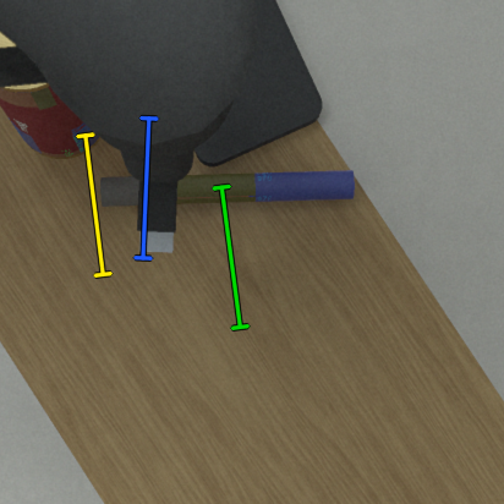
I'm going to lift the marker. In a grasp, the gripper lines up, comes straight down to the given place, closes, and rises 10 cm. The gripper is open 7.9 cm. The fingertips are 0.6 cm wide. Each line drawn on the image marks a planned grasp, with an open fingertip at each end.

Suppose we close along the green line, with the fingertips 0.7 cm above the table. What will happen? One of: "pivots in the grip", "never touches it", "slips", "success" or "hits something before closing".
hits something before closing
